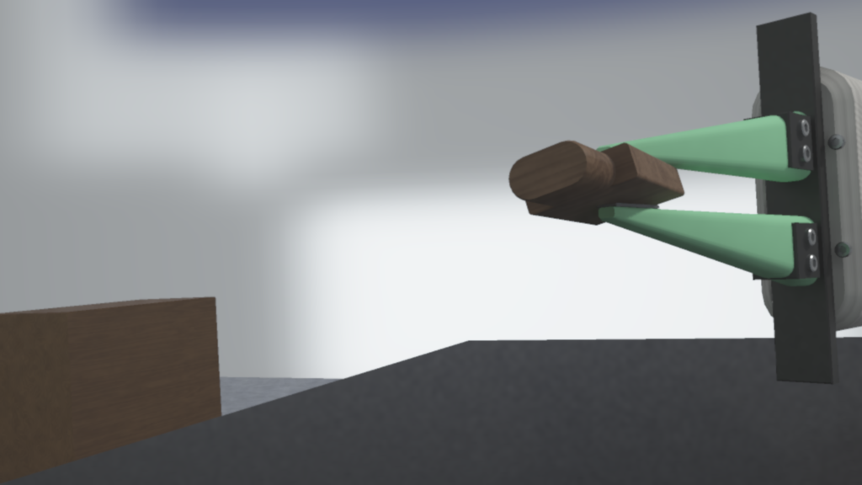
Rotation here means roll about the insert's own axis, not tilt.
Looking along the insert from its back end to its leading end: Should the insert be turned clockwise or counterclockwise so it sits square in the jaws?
counterclockwise
